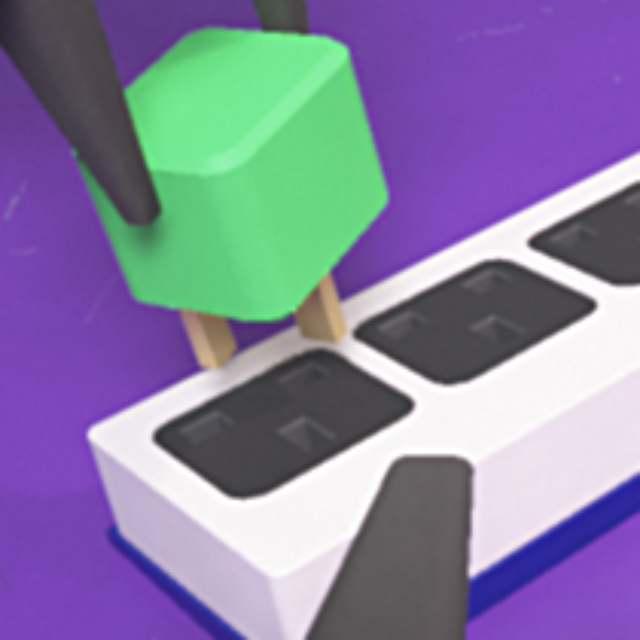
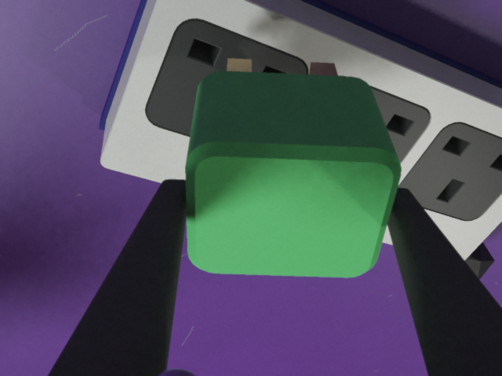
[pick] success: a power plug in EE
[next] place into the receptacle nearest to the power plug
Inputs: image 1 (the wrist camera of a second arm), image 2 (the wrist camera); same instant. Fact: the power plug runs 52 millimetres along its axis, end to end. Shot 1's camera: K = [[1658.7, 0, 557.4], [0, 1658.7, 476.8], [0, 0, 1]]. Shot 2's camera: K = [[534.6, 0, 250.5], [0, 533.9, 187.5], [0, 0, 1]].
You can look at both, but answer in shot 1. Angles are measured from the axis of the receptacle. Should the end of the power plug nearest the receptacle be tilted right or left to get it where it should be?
left
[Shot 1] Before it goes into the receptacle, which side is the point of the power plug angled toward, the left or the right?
It's angled toward the right.
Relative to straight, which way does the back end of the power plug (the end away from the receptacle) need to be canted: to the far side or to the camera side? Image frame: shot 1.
Far side
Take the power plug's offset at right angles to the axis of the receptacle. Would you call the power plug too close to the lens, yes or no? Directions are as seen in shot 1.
No
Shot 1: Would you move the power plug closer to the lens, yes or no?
Yes
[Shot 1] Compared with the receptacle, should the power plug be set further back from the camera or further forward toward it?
Further forward
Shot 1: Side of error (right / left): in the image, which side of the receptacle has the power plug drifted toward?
Right
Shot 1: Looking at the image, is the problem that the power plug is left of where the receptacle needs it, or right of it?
It's right of it.
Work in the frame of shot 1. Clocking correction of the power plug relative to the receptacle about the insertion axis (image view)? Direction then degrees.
CW 22.0 deg
